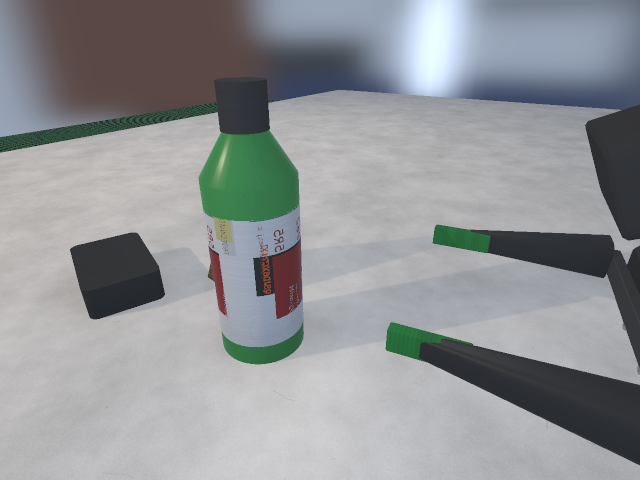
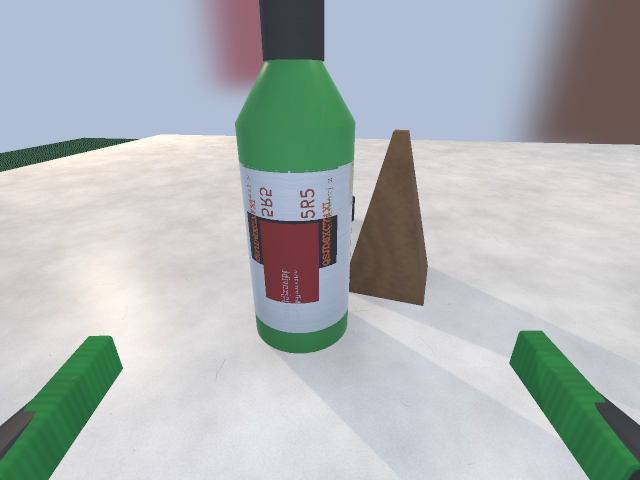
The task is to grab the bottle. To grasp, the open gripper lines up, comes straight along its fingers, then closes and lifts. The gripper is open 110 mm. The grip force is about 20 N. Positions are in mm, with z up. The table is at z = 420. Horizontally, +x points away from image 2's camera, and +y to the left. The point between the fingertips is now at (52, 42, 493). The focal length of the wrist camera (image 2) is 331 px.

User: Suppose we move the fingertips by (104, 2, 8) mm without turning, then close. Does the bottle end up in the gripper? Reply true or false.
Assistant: true

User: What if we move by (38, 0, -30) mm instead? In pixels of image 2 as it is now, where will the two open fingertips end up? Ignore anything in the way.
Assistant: (187, 339) and (448, 335)
